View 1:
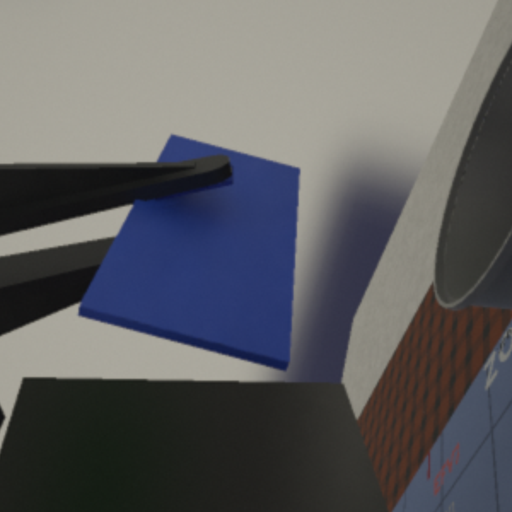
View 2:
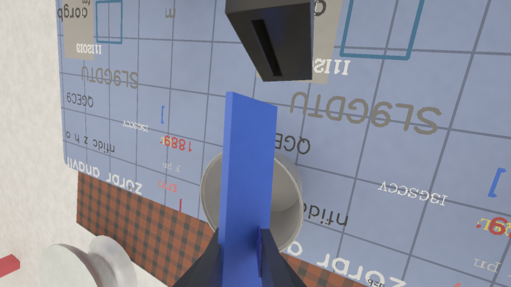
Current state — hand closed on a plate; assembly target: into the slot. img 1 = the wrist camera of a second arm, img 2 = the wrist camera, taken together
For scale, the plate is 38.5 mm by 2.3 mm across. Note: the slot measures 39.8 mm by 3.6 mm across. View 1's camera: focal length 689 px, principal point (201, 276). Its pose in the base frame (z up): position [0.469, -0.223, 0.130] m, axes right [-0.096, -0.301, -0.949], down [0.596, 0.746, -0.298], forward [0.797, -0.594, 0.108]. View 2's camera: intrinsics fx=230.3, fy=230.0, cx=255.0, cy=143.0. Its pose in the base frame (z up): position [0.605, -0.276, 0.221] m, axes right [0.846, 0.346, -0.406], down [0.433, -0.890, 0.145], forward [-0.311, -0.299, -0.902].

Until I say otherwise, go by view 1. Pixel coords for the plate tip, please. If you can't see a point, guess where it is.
(182, 339)

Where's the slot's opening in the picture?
(183, 418)

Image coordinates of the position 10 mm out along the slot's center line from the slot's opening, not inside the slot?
(183, 380)

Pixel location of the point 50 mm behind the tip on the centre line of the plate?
(217, 216)

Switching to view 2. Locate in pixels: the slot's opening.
(269, 55)

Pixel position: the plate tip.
(257, 100)

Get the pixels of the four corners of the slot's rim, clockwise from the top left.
(250, 21), (262, 20), (281, 77), (274, 77)

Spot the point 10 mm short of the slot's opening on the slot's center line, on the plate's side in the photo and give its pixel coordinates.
(268, 81)

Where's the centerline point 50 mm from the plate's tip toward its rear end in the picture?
(248, 234)

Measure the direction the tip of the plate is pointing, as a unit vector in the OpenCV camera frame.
[0.06, -1.00, -0.07]

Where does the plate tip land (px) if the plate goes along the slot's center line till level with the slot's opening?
(259, 56)

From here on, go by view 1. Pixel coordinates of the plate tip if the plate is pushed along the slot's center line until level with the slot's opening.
(184, 400)

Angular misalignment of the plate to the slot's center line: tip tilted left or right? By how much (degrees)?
left, 10.2°

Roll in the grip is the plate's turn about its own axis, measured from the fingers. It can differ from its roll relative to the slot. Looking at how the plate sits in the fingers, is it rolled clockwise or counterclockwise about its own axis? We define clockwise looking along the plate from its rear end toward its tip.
counterclockwise

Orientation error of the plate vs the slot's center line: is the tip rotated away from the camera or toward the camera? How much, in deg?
away, 2.3°

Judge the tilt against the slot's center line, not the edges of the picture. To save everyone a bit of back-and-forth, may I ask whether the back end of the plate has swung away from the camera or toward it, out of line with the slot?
Toward

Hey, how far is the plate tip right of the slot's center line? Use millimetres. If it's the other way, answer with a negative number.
0.1

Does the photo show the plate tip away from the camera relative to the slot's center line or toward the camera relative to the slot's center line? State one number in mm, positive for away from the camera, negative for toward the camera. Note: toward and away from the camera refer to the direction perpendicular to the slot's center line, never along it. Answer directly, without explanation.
-3.8

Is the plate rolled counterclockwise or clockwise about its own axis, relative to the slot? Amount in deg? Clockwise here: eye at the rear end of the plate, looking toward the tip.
counterclockwise, 9.8°

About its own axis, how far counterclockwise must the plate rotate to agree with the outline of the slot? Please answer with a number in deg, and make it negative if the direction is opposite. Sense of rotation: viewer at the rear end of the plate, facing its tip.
-9.8

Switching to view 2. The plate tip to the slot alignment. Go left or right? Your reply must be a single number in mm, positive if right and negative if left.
3.7

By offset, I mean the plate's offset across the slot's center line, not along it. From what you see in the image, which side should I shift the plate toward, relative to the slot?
The right
